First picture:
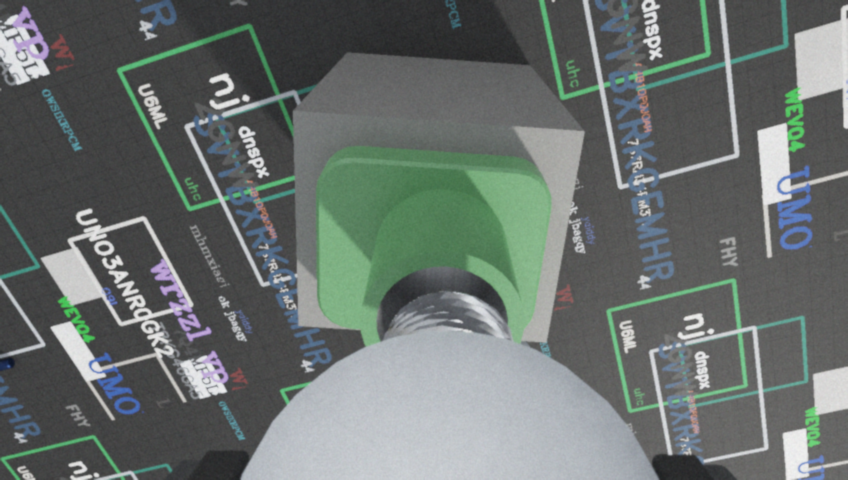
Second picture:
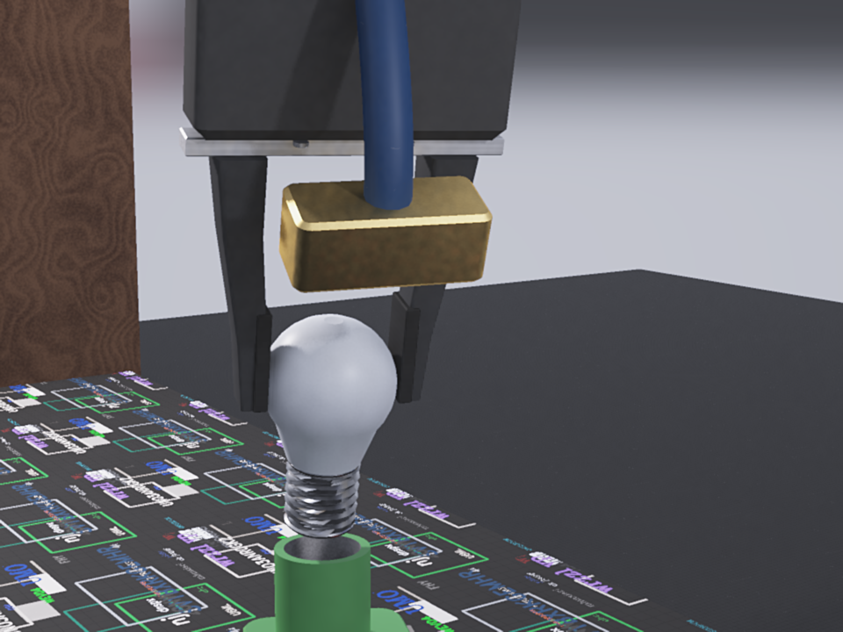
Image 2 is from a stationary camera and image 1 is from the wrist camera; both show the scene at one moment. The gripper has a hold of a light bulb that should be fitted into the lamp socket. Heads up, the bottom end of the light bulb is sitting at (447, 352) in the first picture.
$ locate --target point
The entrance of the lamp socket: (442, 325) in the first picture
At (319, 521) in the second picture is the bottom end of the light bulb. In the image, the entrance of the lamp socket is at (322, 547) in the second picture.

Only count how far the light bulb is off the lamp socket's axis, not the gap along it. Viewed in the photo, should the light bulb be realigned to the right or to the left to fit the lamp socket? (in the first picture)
Left

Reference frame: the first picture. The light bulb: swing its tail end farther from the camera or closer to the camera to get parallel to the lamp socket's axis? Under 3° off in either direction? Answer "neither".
Farther
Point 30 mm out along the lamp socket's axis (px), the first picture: (443, 425)
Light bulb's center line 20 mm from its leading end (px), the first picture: (447, 399)
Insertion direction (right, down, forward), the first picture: [0.02, -0.42, 0.91]
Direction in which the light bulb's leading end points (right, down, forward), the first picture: [0.04, -0.20, 0.98]
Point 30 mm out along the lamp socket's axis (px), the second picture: (321, 465)
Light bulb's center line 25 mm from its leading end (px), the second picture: (323, 459)
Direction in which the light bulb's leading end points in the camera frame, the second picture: [-0.09, 0.92, 0.38]
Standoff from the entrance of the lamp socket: 10 mm
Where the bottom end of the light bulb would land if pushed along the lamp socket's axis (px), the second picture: (319, 547)
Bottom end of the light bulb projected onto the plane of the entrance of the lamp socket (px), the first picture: (446, 324)
